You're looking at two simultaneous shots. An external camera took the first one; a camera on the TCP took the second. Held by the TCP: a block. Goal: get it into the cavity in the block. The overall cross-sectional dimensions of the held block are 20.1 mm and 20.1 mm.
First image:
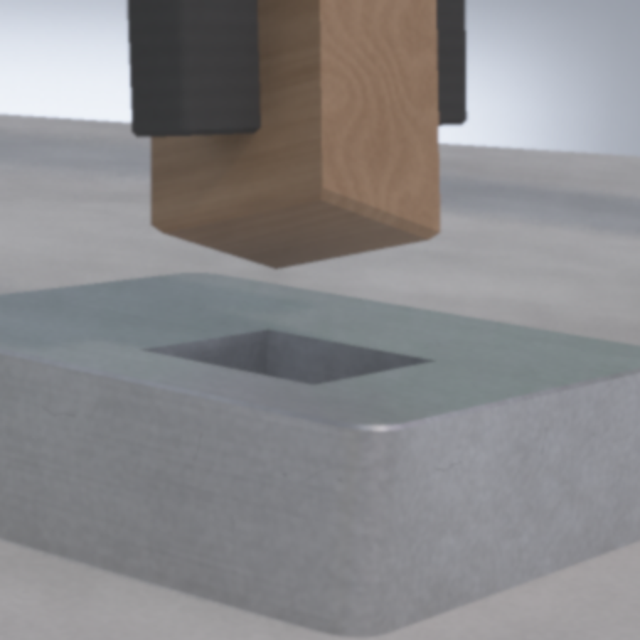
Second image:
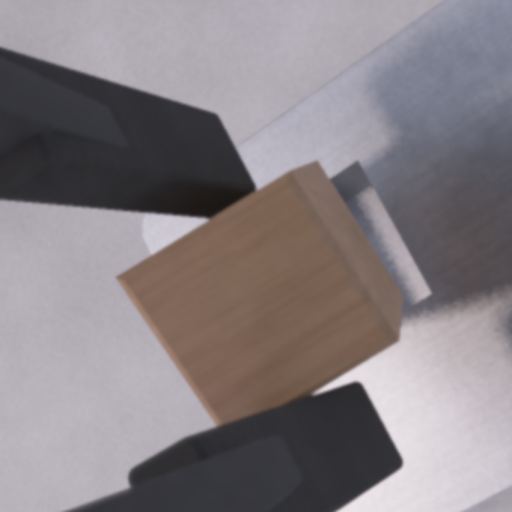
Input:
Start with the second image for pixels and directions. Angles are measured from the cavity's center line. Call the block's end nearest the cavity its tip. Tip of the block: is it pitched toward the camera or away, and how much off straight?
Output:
Away, 21°
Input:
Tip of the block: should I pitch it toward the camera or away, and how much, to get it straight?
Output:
Toward, 21°
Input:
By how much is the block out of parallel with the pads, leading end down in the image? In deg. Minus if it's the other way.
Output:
-15
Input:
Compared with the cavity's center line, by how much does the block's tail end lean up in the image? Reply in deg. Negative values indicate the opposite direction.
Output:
-7
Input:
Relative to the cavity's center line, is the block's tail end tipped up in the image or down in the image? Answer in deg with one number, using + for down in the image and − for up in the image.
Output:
7
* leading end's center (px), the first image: (296, 236)
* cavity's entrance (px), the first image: (289, 355)
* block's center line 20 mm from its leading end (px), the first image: (294, 38)
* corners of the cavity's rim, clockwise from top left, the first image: (140, 349), (268, 329), (436, 360), (313, 385)
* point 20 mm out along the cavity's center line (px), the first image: (303, 150)
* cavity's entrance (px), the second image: (334, 264)
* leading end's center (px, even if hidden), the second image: (293, 269)
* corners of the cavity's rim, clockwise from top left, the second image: (242, 236), (357, 159), (431, 293), (311, 365)
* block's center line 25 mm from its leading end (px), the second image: (264, 303)
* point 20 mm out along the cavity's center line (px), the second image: (258, 274)
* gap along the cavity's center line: 0.0117 m
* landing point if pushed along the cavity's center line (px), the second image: (334, 264)
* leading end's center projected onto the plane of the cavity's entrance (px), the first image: (288, 355)
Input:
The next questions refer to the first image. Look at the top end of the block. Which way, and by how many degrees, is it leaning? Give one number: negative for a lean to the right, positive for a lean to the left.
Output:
+4°
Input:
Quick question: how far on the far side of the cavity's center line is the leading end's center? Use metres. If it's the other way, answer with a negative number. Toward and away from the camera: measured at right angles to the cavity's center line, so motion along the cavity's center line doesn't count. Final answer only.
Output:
0.0001
